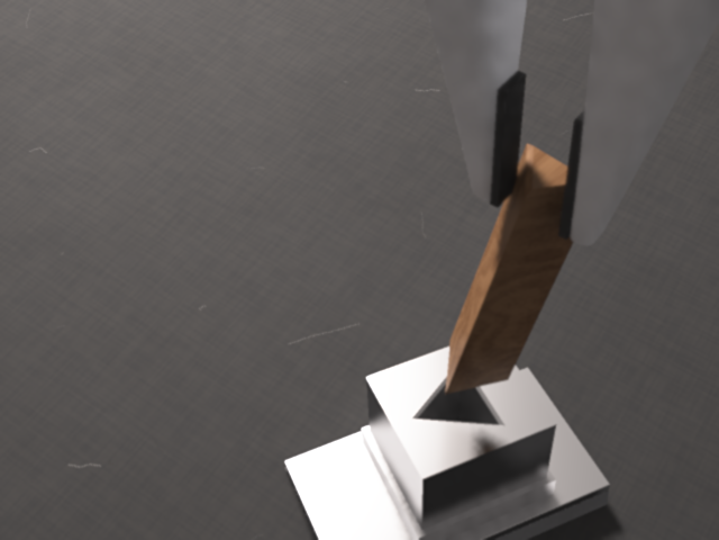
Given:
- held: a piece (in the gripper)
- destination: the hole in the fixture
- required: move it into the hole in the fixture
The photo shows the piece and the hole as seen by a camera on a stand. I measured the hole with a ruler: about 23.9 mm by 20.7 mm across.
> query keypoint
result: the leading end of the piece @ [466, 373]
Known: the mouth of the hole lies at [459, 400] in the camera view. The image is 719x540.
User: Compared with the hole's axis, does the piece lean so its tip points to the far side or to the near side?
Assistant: Near side

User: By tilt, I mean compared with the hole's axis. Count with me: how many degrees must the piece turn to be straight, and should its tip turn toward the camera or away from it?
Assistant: 3 degrees, away from the camera.

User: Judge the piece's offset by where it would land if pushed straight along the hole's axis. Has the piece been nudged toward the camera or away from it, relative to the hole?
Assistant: Toward it

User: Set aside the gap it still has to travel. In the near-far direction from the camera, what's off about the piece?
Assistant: It's too near the camera.

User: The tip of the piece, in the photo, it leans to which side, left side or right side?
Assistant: left

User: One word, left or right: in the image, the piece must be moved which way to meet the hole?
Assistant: left

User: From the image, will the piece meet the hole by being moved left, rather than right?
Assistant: Yes

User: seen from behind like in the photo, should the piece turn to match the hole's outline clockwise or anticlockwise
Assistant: clockwise

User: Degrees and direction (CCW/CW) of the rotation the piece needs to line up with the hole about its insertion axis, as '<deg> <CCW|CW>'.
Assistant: 29 CW
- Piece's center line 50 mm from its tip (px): [520, 246]
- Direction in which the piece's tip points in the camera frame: [-0.19, 0.69, 0.70]
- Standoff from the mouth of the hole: 18.1 mm
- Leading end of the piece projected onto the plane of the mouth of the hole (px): [464, 411]
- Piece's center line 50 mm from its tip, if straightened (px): [474, 247]
